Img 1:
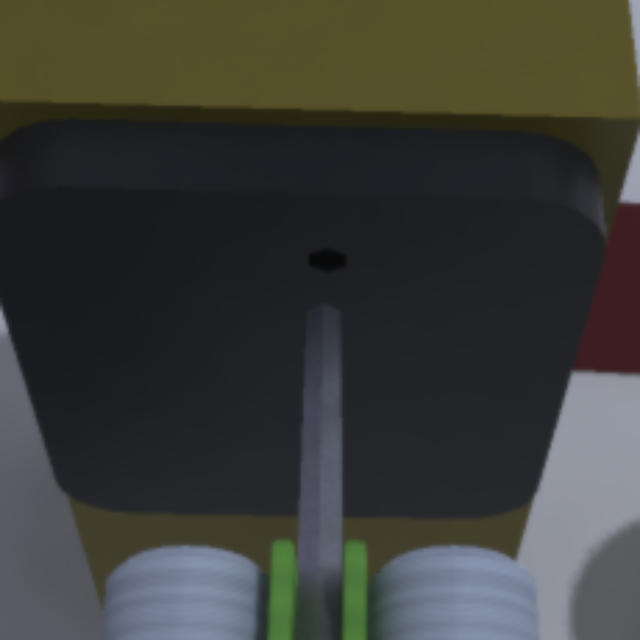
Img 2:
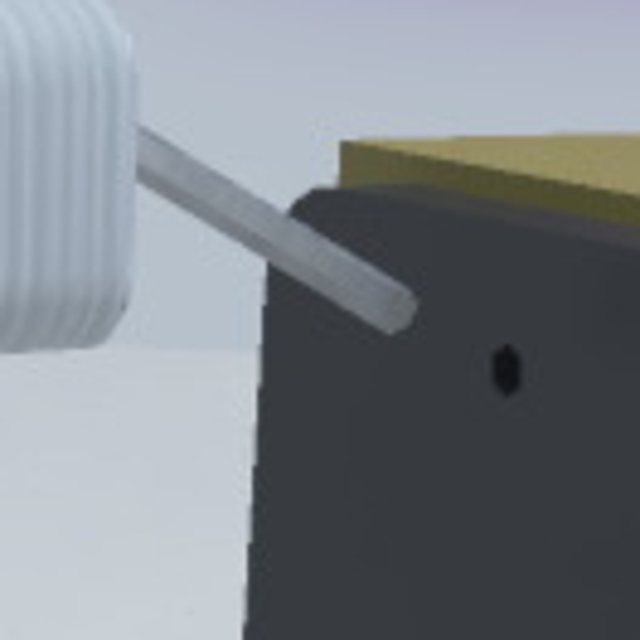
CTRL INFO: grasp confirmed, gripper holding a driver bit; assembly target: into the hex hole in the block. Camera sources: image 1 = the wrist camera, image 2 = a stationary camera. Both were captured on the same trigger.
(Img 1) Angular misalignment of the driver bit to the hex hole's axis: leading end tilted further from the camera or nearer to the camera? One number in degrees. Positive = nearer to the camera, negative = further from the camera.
-28
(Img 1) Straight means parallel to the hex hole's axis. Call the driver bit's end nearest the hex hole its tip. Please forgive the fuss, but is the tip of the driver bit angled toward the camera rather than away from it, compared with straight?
No
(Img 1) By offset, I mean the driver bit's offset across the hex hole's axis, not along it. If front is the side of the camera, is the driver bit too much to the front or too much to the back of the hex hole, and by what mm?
Too much to the front, 4 mm.
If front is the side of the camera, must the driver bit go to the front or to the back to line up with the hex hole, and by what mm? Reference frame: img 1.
To the back, 4 mm.
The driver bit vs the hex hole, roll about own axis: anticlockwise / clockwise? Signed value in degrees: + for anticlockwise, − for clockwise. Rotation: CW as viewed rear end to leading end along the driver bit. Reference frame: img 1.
3
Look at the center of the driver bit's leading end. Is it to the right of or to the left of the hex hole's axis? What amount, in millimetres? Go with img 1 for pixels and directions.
0 mm
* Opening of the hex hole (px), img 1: (327, 260)
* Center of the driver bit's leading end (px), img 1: (324, 318)
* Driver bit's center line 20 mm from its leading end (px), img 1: (321, 453)
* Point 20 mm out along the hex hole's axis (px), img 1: (322, 456)
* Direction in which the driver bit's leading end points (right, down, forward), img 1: [-0.03, -0.50, 0.87]
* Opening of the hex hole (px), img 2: (506, 370)
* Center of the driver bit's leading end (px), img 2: (402, 314)
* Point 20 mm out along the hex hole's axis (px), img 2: (262, 383)
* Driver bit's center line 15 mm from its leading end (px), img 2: (244, 217)
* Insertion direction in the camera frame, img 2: [0.91, -0.08, 0.41]
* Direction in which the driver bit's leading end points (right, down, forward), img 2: [0.79, 0.38, 0.48]
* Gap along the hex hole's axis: 9 mm
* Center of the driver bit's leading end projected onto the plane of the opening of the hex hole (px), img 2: (510, 309)
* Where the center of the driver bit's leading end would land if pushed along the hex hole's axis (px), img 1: (326, 233)
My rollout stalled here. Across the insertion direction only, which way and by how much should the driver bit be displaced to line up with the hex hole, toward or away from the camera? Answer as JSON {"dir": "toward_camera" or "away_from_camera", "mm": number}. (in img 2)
{"dir": "away_from_camera", "mm": 1}
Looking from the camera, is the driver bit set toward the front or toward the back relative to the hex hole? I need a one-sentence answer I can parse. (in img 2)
It is set toward the front.
